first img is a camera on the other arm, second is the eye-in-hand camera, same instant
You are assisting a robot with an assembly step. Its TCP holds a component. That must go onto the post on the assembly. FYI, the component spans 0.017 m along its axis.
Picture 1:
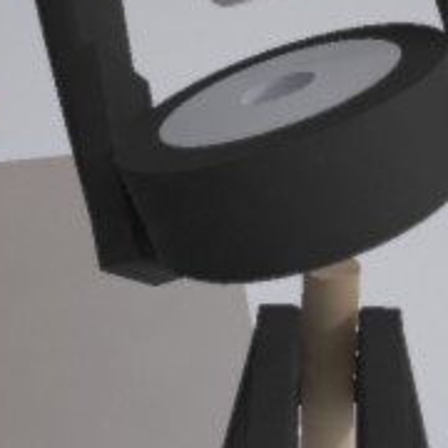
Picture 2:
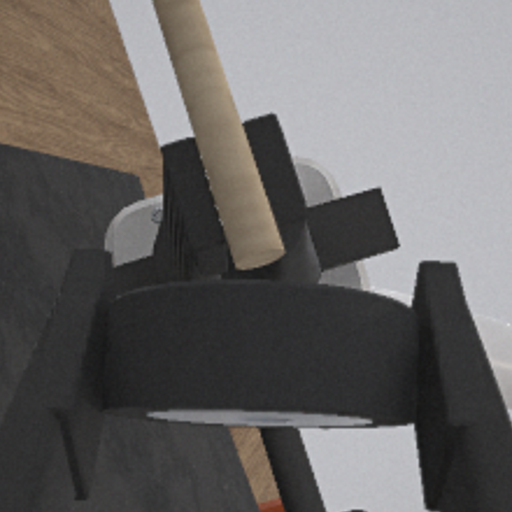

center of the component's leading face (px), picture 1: (316,192)
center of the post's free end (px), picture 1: (331,265)
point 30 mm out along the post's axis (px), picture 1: (337,63)
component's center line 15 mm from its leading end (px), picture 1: (282,98)
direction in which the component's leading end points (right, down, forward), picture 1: [0.30, 0.79, 0.54]
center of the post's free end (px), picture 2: (260,259)
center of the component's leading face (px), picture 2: (263,313)
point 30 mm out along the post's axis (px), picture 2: (317,433)
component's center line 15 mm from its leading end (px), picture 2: (260,408)
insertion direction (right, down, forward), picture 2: [-0.31, -0.93, 0.18]
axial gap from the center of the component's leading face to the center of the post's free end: 9.6 mm
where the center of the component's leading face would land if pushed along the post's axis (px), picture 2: (245,256)
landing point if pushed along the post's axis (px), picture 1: (314,252)

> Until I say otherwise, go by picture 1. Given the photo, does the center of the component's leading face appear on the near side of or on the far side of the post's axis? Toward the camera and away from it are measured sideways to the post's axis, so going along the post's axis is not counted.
far side

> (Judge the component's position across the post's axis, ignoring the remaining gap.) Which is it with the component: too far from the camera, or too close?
Too far from the camera, 4.1 mm.

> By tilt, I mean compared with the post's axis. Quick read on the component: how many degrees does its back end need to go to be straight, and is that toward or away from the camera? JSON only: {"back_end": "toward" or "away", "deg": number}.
{"back_end": "away", "deg": 2}

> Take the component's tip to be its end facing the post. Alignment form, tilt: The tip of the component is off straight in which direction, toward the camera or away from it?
The tip is off straight by 2° away from the camera.

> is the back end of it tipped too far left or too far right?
left

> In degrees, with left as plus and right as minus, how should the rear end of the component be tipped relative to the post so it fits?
-19°

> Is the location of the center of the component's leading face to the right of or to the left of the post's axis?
left

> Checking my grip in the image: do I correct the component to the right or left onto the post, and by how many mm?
Right, 2.5 mm

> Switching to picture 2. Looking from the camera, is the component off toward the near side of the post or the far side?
Near side

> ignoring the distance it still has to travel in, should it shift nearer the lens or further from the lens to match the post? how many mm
further from the lens, 4.2 mm

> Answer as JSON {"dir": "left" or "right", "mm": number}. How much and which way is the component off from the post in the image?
{"dir": "left", "mm": 2.2}
